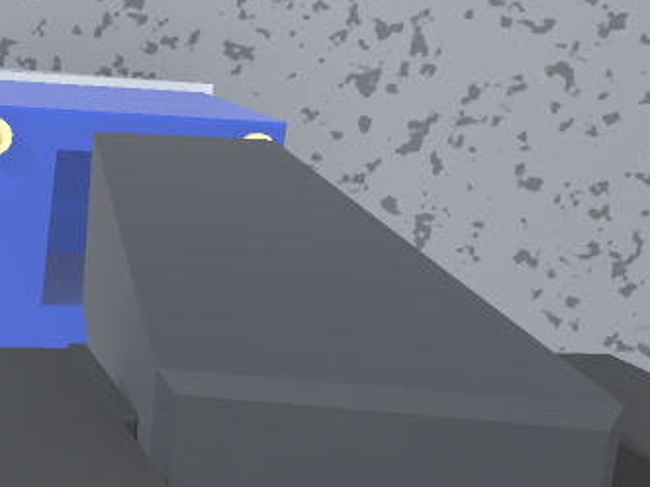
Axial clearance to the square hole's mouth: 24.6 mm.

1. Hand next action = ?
Swing the held piece's tail end 11° to the right, pivoting on its leading end. Twist it 2° clockwise, as seen from its tail end. Move the held piece 8.8 mm toward the bottom of the picture. Then guide it straight in.
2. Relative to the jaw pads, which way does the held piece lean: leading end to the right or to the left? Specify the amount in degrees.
right, 12°
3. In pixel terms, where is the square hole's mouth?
(128, 233)
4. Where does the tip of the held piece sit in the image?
(174, 218)
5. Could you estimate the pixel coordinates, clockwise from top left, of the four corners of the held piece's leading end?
(100, 138), (263, 145), (248, 298), (90, 287)
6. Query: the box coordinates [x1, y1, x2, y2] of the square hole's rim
[41, 149, 218, 314]
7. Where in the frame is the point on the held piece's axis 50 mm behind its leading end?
(222, 313)
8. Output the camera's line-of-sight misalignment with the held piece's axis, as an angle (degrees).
14°
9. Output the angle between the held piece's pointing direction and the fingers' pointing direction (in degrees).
12°
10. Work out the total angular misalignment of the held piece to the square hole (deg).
11°
